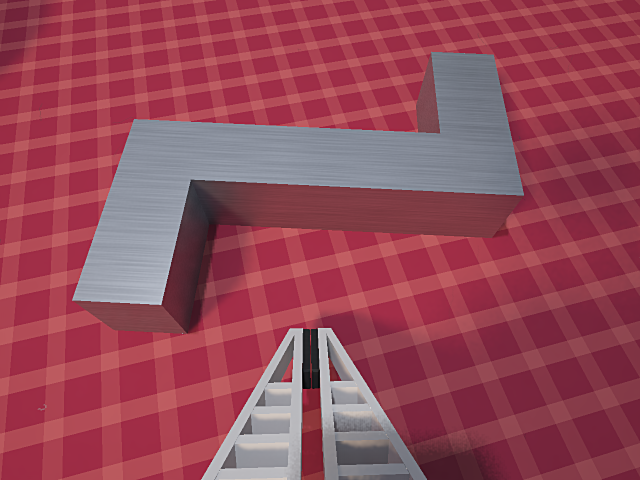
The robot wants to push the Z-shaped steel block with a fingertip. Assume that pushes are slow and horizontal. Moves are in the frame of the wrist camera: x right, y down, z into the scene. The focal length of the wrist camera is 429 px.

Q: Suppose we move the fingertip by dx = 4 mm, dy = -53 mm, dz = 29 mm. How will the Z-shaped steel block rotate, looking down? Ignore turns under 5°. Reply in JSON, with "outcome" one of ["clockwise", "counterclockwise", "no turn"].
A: {"outcome": "no turn"}

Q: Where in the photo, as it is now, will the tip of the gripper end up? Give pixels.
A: (322, 172)

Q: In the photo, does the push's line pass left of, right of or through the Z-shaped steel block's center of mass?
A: Through it
